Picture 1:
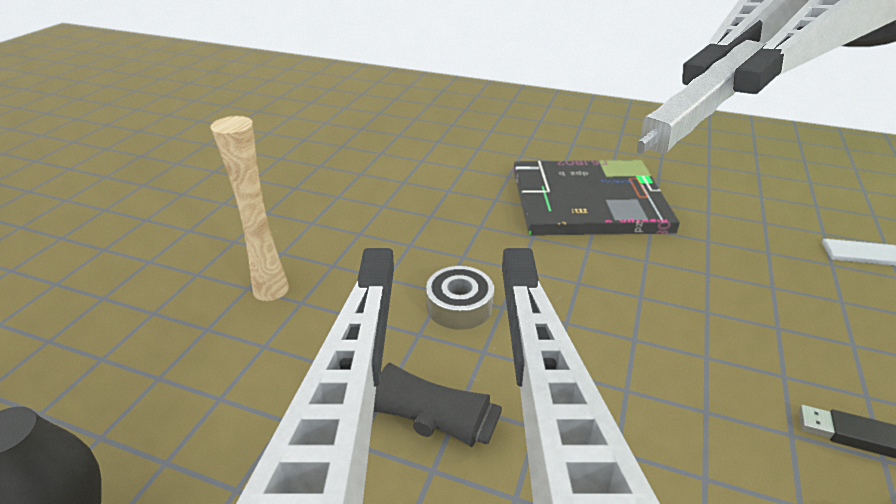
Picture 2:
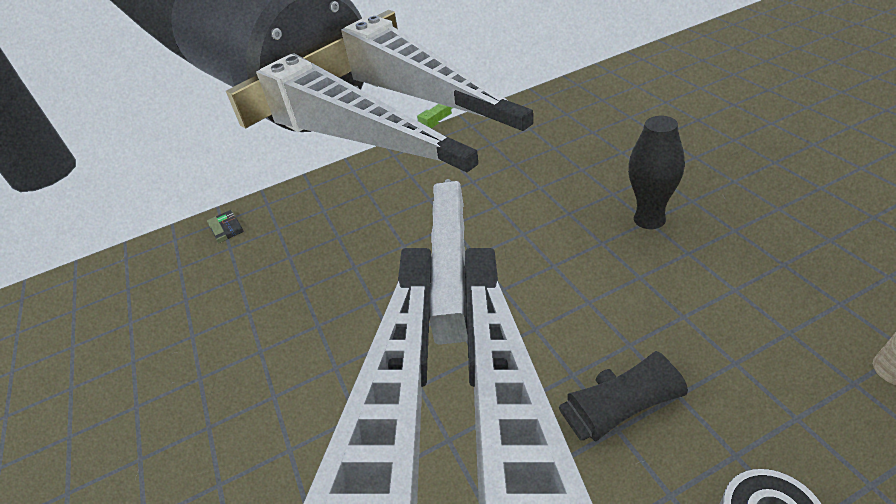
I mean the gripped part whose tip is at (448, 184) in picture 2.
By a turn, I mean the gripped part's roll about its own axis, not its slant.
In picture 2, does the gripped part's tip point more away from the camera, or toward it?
Away
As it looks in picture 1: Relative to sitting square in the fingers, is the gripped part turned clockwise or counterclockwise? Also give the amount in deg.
8° clockwise
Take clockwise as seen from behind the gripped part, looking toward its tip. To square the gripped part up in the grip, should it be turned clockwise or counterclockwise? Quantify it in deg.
8° clockwise
